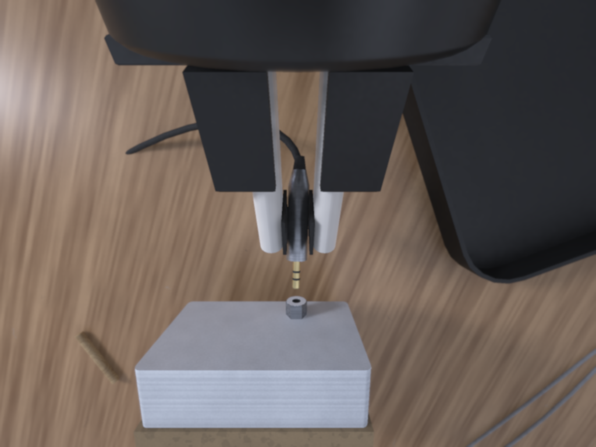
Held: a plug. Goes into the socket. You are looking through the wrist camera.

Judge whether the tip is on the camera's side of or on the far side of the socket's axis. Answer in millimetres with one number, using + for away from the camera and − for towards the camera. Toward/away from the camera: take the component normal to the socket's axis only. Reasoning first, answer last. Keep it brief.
Tip at [295, 288], socket at [296, 300]
Gap along the axis ≈ 8.3 mm
Pushed straight in, it lands at [295, 304]
Its miss has a component of 3.3 px towards the camera
Scale that way ≈ 1.02 px/mm
Offset = 3.3 / 1.02 = 3.2 mm
=> -3.2
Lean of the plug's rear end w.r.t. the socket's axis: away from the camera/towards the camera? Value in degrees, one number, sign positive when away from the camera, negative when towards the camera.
5
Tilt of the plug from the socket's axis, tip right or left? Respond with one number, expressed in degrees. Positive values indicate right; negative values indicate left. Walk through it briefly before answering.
Tip at [295, 288]
50 mm back along its center line: [299, 181]
If it were straight, that would be at [295, 181]
The difference has a component of 3.4 px right
At about 2.25 px/mm, that's 3.4 / 2.25 = 1.5 mm
Its rear end leans asin(1.5 / 50) = 2° that way, so its tip points left
=> -2
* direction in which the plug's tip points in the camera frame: [-0.03, 0.99, 0.10]
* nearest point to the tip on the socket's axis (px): [296, 285]
